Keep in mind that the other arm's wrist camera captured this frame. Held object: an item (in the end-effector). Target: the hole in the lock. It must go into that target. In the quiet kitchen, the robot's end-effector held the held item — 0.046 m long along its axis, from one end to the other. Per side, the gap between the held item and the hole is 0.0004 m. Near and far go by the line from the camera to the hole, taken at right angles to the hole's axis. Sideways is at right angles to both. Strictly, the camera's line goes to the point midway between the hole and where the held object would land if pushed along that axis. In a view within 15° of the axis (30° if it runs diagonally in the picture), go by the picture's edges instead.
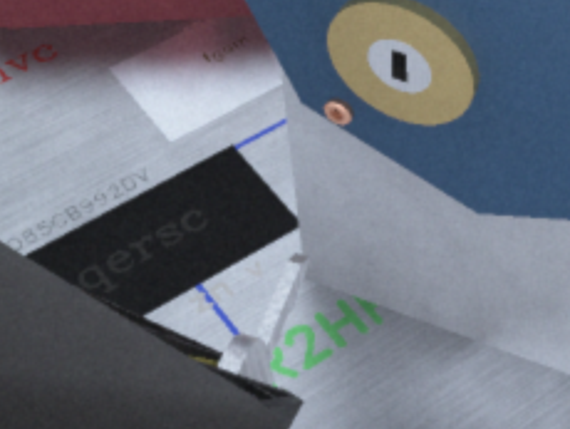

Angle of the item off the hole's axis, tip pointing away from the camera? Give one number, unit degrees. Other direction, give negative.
-2

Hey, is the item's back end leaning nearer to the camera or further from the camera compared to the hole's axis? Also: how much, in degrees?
Further, 2°

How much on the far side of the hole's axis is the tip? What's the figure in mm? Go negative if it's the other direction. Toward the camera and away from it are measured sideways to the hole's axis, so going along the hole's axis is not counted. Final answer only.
1.8

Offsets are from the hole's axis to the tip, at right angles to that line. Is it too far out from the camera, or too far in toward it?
Too far out from the camera, 1.8 mm.

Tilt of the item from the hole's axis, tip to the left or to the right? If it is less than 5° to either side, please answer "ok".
Left

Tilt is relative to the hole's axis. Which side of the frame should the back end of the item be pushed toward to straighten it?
Left
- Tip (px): (302, 258)
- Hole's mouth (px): (399, 66)
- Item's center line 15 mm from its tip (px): (269, 335)
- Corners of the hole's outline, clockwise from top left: (391, 49), (407, 54), (407, 82), (392, 77)
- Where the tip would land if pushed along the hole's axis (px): (408, 79)
